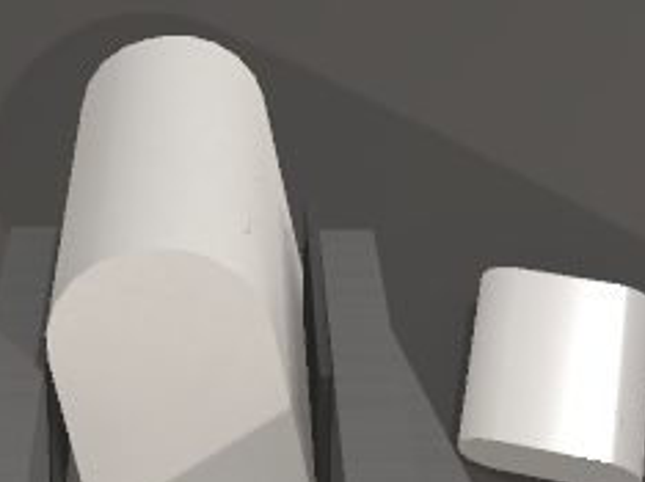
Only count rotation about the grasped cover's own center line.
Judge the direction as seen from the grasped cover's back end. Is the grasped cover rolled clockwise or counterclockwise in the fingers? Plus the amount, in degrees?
12° counterclockwise
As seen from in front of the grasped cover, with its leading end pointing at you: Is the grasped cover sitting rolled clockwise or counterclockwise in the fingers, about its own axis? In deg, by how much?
12° clockwise
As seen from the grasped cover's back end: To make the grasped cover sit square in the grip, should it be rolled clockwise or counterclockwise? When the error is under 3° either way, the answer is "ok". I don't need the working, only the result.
clockwise
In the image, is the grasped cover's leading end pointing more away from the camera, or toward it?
away
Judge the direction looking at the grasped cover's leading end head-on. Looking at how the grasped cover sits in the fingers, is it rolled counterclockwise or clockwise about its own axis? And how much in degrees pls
12° clockwise
